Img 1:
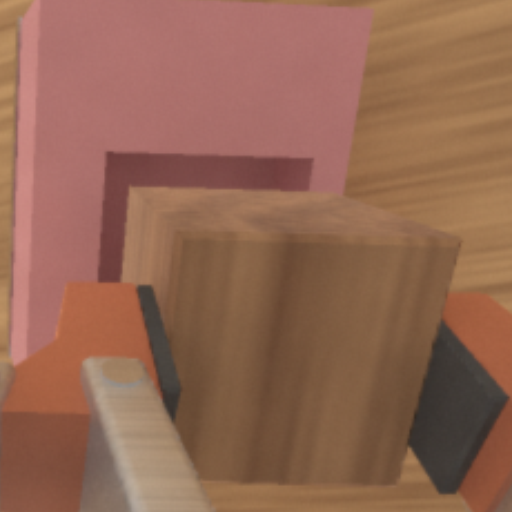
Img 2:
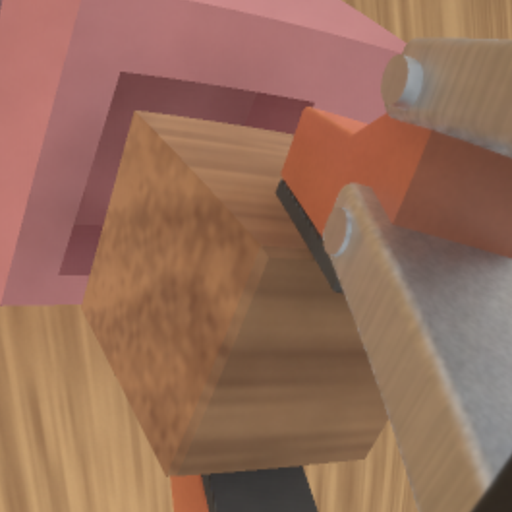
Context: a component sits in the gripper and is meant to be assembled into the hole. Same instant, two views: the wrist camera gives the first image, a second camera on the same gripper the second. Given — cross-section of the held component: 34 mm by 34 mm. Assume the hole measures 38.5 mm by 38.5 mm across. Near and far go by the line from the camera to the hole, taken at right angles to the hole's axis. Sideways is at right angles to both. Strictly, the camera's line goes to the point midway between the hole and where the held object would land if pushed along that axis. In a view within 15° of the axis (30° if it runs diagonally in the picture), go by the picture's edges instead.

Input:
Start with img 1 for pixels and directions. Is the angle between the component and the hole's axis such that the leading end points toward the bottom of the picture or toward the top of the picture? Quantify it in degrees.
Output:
Up, 6°

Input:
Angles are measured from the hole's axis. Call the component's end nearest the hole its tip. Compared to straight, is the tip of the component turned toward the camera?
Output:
No

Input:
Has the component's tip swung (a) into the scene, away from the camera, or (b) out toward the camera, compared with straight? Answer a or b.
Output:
a

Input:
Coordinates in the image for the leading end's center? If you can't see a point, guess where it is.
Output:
(216, 287)

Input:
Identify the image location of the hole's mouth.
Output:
(199, 261)

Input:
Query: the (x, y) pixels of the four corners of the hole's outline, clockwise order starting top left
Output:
(106, 151), (313, 158), (283, 359), (92, 358)

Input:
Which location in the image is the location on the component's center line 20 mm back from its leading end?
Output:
(250, 322)

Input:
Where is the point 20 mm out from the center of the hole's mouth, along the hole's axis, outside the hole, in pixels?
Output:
(240, 282)

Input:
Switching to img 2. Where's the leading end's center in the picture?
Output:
(201, 219)

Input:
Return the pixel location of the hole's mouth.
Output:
(188, 187)

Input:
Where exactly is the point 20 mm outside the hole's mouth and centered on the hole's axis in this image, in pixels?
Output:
(244, 257)

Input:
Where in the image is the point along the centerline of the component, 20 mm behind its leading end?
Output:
(259, 289)

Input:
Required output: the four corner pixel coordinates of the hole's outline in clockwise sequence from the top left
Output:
(120, 71), (315, 102), (237, 276), (58, 275)

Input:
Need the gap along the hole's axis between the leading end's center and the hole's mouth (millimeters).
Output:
10.1 mm

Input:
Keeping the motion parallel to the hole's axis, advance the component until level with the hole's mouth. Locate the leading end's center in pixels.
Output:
(174, 185)

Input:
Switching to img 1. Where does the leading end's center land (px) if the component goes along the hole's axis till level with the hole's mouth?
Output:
(197, 276)
